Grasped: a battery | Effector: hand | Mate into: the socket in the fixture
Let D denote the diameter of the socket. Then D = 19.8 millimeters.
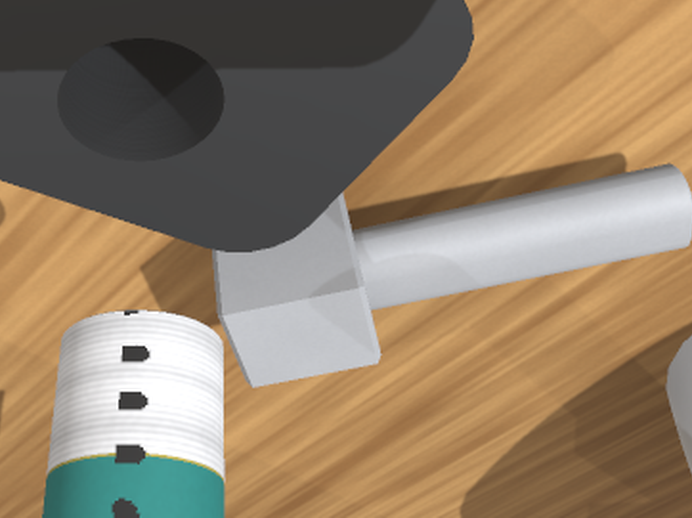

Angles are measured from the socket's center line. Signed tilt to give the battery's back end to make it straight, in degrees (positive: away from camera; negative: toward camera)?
-9°

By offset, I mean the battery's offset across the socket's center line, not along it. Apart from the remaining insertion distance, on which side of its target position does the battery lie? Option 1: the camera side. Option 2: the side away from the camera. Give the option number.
2

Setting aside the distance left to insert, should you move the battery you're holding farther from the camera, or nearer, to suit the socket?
Nearer

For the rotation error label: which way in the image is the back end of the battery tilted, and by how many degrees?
Left, 4°
